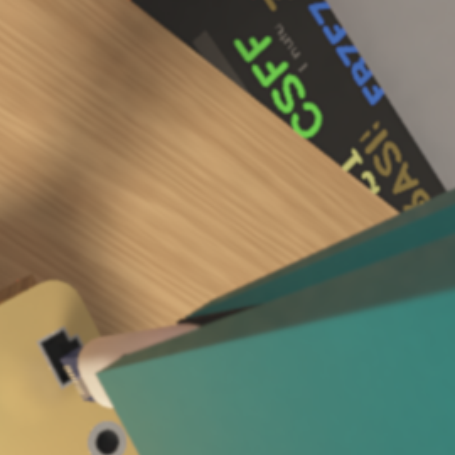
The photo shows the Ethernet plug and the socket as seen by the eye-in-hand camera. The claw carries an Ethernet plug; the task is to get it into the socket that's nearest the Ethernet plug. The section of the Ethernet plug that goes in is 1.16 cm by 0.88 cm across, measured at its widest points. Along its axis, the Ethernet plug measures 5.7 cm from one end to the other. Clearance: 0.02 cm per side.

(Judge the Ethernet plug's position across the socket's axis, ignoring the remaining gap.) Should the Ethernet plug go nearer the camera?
Yes
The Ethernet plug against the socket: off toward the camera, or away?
away
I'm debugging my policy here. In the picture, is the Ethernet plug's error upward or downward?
Downward
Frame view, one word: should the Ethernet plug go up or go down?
up
